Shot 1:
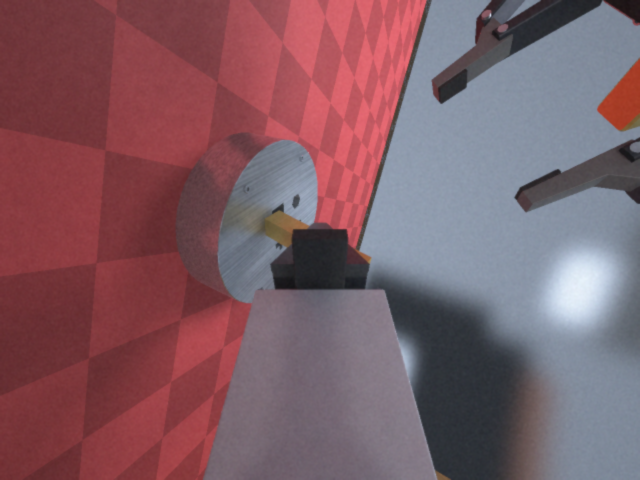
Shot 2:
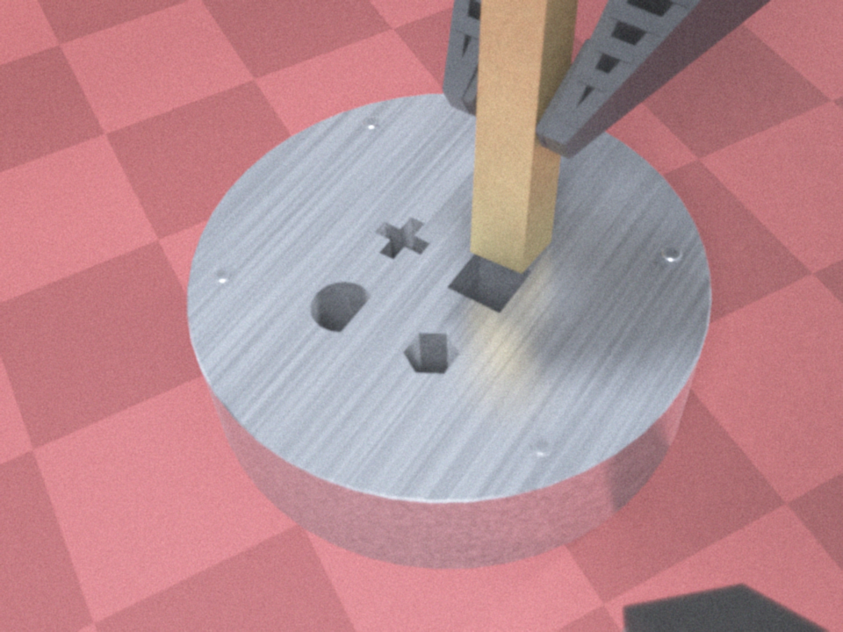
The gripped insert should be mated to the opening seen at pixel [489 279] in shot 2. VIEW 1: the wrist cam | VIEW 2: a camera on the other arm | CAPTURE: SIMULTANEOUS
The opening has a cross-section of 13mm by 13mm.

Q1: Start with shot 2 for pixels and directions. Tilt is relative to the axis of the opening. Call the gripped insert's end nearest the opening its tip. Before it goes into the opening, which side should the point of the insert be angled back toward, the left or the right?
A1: It should be angled back toward the right.

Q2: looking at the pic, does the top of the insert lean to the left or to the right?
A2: right

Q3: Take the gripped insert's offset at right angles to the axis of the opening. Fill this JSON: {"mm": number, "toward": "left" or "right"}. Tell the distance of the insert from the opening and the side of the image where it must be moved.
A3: {"mm": 4.3, "toward": "left"}

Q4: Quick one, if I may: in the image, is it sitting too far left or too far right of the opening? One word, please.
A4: right

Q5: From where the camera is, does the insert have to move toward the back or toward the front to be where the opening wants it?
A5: front

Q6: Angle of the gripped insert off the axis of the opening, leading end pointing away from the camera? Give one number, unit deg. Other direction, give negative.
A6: -10
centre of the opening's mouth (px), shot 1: (278, 215)
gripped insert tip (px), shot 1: (272, 222)
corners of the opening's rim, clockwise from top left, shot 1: (271, 211), (283, 202), (284, 219), (273, 228)
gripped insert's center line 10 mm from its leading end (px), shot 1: (284, 229)
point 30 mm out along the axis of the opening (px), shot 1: (319, 228)
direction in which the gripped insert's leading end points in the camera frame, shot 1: [-0.80, -0.42, 0.42]
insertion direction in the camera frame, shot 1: [-0.89, -0.29, 0.34]
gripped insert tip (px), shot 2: (510, 246)
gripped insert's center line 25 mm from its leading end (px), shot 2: (518, 148)
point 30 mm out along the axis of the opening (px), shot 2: (491, 178)
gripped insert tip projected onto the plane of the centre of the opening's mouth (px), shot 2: (510, 251)
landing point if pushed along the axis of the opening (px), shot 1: (270, 222)

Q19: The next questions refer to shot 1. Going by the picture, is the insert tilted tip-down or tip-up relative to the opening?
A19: tip-up

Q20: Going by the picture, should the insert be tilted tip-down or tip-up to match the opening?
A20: tip-down

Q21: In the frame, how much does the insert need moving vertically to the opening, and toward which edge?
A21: 5.8 mm, toward the top edge

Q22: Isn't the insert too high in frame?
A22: No
